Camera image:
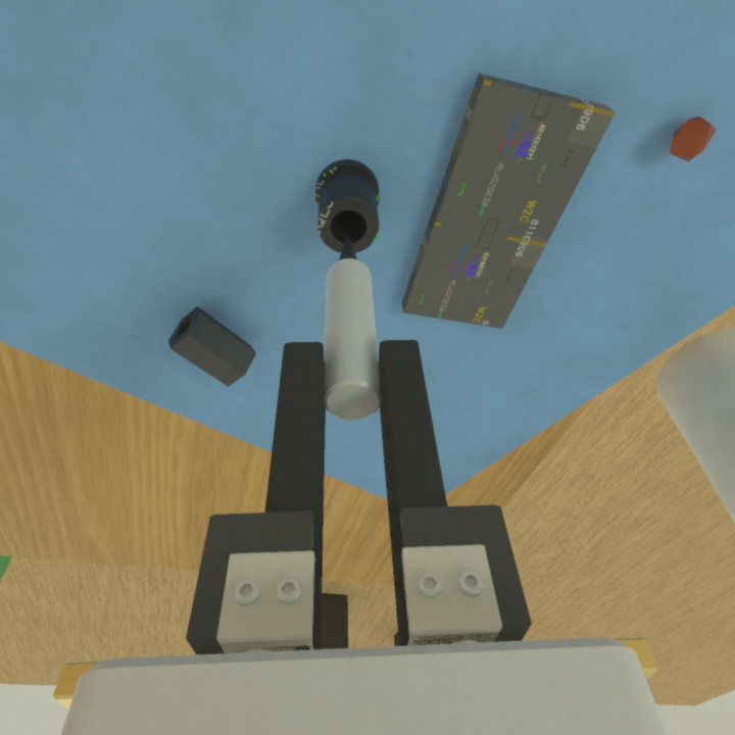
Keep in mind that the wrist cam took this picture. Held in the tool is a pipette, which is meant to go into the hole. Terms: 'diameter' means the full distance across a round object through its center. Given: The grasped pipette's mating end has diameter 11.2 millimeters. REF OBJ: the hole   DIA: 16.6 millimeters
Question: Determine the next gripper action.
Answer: It's lined up and straight, so slide it straight in.

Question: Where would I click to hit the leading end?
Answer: (347, 238)

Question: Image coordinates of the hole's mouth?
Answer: (348, 227)

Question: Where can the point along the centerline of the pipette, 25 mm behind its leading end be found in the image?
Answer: (348, 269)

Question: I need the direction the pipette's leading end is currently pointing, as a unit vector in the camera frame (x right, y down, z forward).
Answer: [-0.04, -0.68, 0.73]

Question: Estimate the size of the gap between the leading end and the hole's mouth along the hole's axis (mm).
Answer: 10 mm

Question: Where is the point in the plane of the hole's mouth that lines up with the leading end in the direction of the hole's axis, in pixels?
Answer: (347, 227)

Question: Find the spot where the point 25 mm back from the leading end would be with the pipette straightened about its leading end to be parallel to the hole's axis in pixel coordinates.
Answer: (348, 270)
